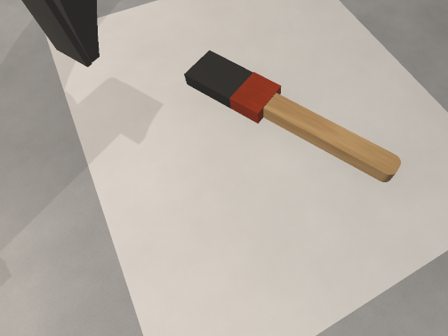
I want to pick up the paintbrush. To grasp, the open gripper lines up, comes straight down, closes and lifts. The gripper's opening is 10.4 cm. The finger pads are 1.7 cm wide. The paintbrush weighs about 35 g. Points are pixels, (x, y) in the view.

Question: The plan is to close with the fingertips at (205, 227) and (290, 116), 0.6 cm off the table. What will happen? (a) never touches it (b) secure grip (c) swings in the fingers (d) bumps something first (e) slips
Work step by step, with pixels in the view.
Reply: Way in: a finger hits the paintbrush at (282, 107).
Answer: d
